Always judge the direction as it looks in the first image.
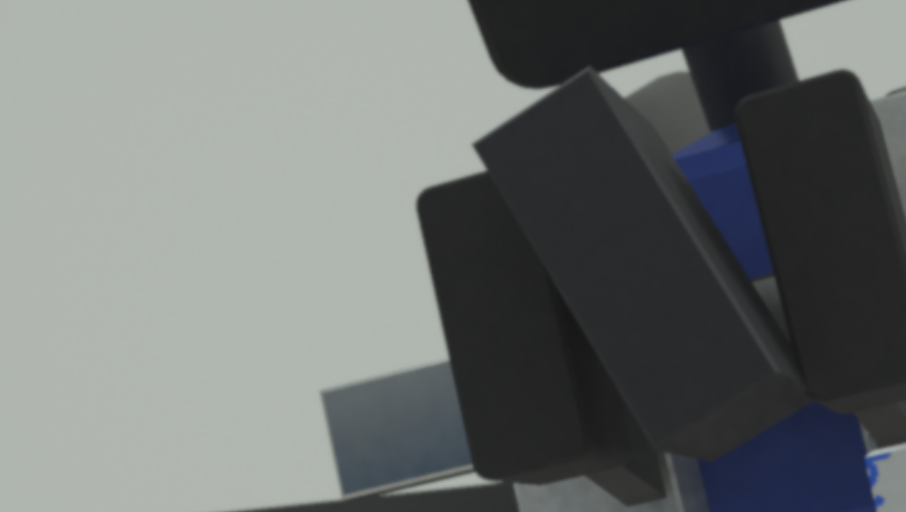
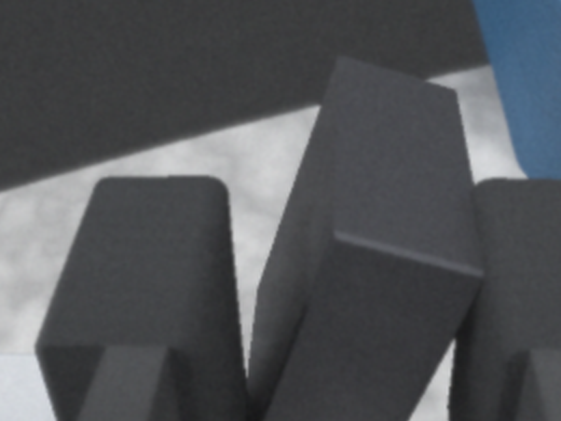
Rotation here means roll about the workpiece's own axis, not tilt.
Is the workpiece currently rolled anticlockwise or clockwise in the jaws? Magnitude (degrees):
18 degrees anticlockwise

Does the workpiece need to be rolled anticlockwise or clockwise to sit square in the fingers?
clockwise

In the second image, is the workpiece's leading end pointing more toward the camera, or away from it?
away
